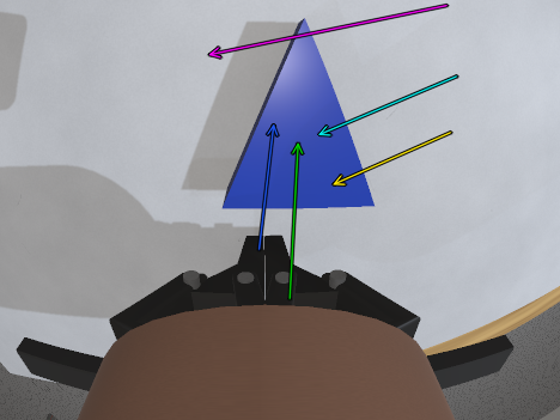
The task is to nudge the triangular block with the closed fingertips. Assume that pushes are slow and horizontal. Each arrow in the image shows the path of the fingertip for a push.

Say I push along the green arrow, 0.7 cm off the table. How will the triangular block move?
It slides along with almost no turn.
